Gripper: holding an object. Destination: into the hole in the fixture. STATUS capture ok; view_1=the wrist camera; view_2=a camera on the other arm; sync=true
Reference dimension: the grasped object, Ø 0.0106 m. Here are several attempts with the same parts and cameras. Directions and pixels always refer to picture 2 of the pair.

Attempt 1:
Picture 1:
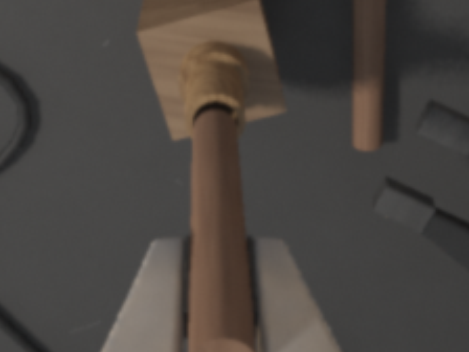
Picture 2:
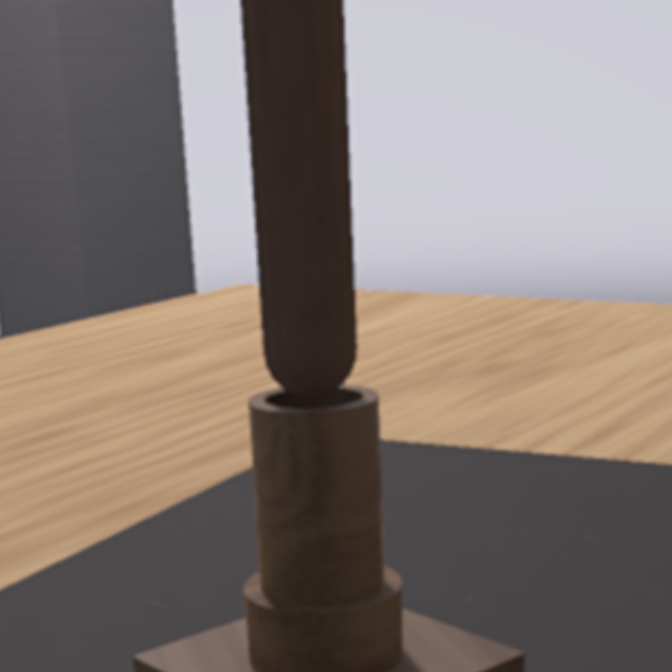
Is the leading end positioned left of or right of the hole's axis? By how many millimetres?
left, 0.1 mm
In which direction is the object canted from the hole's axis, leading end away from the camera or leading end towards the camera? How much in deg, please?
0°
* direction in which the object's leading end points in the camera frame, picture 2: [0.05, 0.92, 0.38]

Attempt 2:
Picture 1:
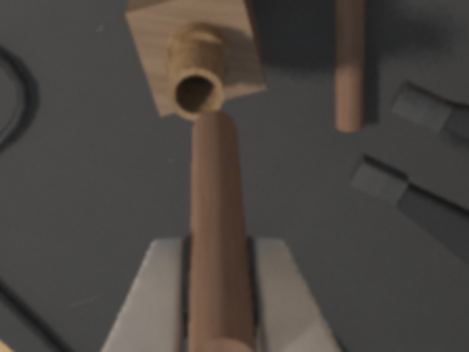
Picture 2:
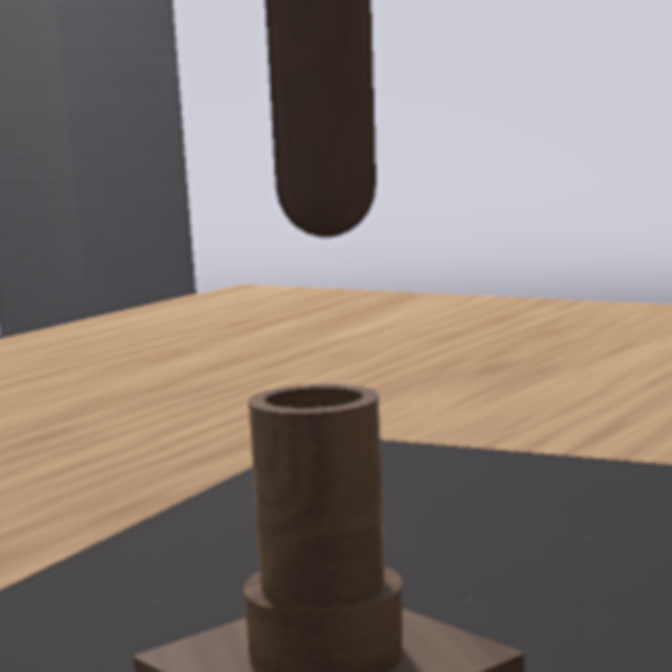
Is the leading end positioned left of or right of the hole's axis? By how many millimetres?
right, 2.4 mm
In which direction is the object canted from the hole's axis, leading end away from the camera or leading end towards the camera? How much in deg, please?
away, 1°
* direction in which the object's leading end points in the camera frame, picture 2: [0.05, 0.92, 0.39]

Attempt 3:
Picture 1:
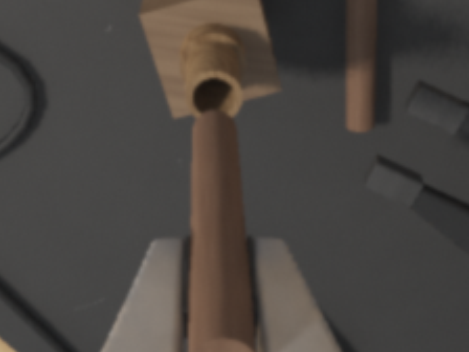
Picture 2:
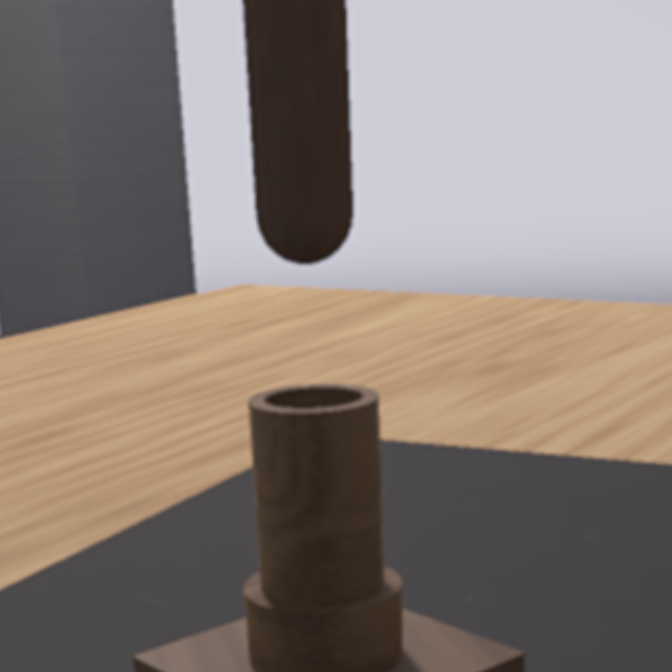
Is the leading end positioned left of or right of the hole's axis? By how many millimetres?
0.0 mm
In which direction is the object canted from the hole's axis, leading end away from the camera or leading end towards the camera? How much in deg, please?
0°
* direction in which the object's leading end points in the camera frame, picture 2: [0.04, 0.92, 0.38]

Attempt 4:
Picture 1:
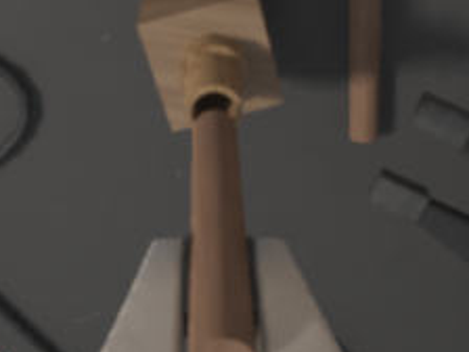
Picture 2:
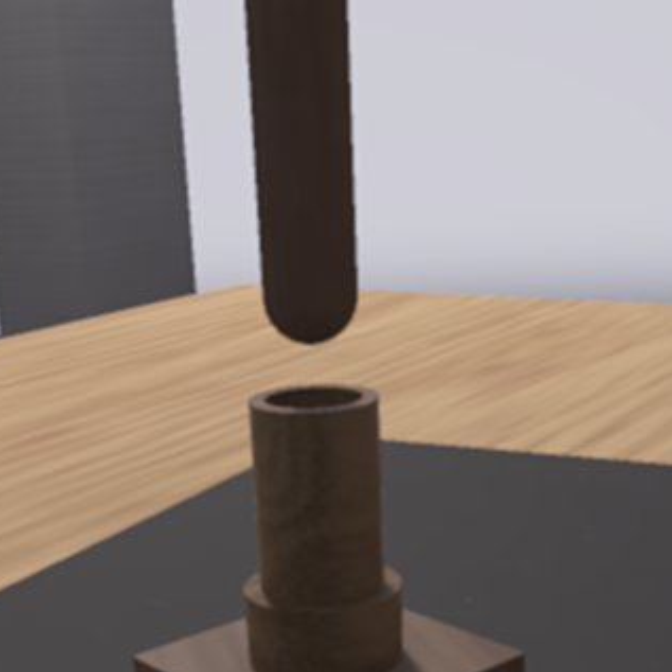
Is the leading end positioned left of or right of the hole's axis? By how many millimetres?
right, 0.2 mm
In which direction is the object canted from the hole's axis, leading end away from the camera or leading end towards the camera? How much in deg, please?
0°
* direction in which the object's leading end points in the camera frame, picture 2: [0.05, 0.92, 0.38]

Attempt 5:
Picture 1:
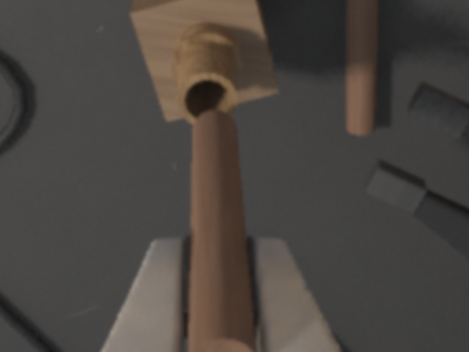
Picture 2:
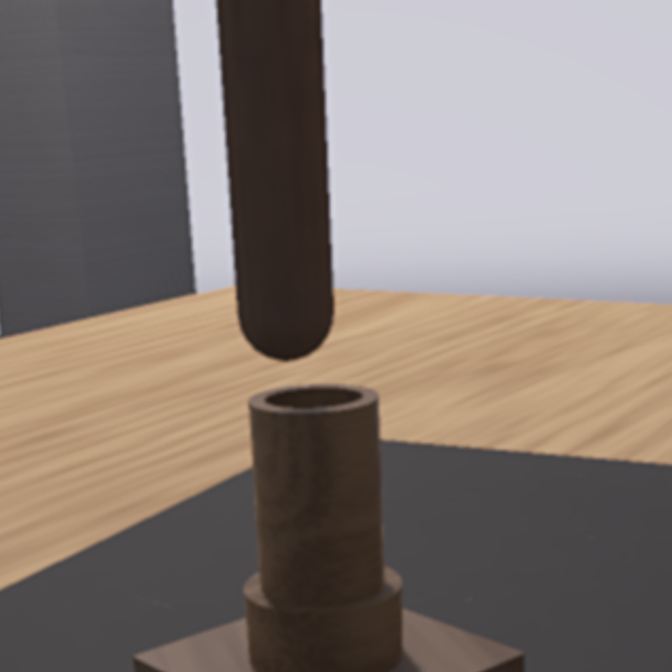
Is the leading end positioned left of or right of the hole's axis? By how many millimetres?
left, 2.6 mm
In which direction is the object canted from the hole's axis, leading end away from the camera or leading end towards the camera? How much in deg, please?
0°
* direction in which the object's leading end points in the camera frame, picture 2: [0.04, 0.92, 0.38]
